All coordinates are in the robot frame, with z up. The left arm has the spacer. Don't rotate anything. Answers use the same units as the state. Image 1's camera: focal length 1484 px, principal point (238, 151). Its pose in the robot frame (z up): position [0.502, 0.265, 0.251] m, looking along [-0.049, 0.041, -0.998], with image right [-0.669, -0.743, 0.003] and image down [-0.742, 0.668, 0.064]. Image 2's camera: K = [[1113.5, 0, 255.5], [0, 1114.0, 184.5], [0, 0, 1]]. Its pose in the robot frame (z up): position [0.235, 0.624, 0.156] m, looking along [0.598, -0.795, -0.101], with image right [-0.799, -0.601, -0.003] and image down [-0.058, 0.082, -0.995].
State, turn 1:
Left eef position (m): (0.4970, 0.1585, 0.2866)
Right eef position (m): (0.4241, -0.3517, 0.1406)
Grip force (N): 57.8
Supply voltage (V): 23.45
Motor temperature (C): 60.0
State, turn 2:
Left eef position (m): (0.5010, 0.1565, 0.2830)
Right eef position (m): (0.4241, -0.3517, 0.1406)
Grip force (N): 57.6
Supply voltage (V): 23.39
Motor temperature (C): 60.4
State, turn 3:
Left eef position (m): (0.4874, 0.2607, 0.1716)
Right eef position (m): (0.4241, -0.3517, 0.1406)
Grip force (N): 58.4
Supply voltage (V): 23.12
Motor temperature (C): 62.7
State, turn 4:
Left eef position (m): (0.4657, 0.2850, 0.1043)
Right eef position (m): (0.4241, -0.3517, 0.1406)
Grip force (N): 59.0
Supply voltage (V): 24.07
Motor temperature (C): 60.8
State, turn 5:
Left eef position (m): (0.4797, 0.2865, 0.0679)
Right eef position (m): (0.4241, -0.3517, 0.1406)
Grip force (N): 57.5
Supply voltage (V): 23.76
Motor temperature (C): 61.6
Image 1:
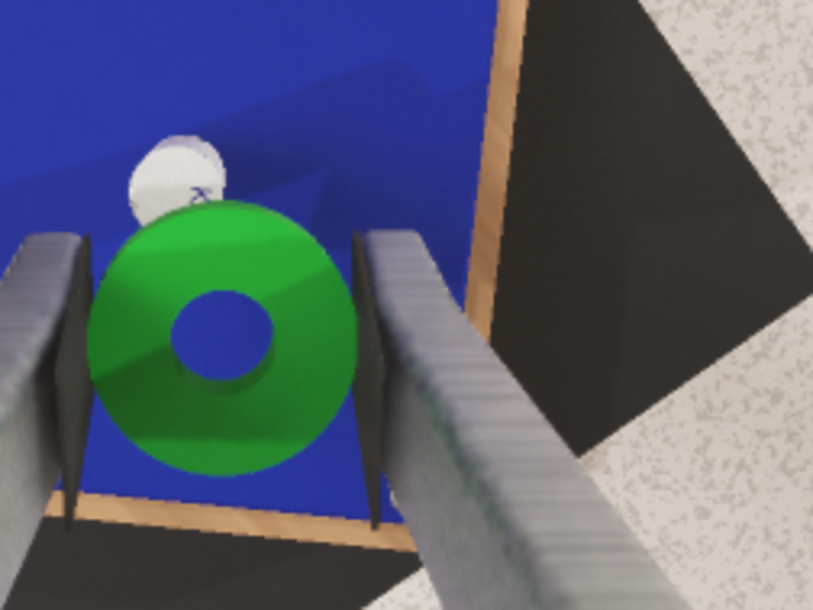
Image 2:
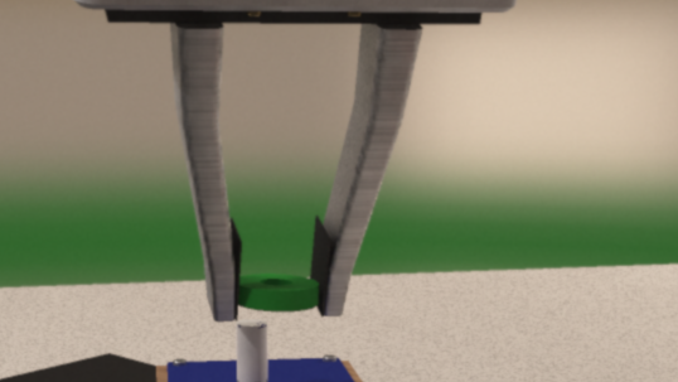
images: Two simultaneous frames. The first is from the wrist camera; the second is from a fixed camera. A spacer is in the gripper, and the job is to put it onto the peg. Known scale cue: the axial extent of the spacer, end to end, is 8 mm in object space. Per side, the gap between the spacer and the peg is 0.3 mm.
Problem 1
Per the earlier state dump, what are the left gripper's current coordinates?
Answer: (0.4797, 0.2865, 0.0679)

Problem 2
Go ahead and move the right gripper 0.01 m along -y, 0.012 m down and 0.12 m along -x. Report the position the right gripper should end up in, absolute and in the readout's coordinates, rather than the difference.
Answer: (0.3041, -0.3617, 0.1286)
